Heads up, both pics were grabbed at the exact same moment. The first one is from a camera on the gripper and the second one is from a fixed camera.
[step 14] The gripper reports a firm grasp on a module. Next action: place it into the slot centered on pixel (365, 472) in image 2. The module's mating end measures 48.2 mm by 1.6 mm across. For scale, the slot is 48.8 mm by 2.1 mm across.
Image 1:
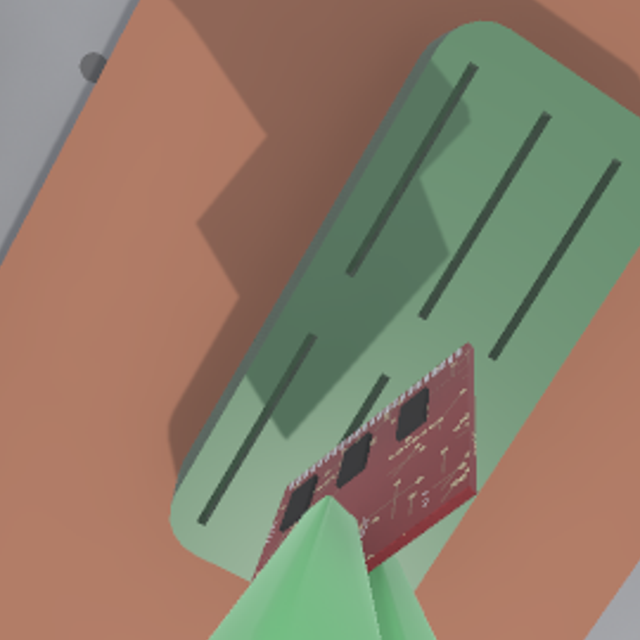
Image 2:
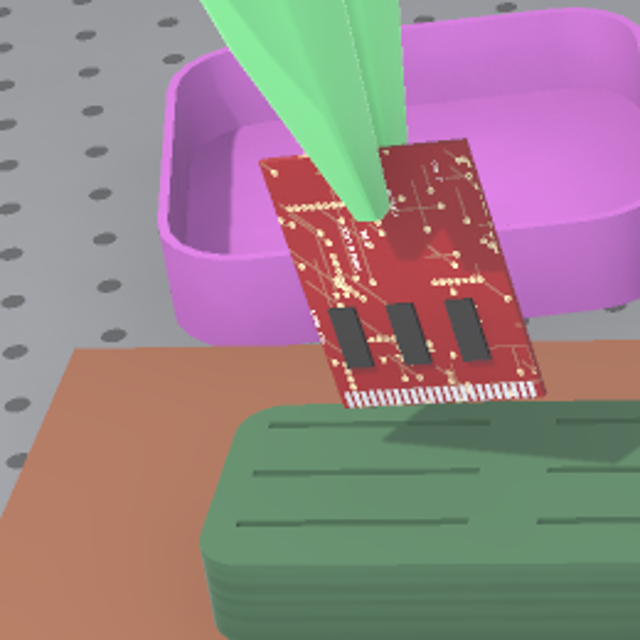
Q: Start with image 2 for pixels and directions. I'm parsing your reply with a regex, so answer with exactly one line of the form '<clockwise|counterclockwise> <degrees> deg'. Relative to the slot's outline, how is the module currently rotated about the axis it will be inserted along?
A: clockwise 16 deg

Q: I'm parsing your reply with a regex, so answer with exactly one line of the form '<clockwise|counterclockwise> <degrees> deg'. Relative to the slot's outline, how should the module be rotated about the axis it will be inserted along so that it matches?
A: counterclockwise 16 deg

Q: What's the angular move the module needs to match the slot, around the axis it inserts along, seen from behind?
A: 16 degrees counterclockwise

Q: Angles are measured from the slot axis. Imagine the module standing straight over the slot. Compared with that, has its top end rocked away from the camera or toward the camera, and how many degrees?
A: Away from the camera, 9 degrees.

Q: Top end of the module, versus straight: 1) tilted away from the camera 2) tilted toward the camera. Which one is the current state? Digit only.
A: 1

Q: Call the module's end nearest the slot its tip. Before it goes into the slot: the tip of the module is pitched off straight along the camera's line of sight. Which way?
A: Toward the lens

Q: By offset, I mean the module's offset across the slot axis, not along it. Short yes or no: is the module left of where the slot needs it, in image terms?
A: No

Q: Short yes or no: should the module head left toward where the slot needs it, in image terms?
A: Yes

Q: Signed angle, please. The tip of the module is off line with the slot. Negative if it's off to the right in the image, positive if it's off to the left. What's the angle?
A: -10°

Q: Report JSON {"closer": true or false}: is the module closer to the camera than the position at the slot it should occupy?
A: {"closer": true}

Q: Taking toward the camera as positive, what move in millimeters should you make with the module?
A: -3.1 mm

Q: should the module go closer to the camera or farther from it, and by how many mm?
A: farther from the camera, 3.1 mm
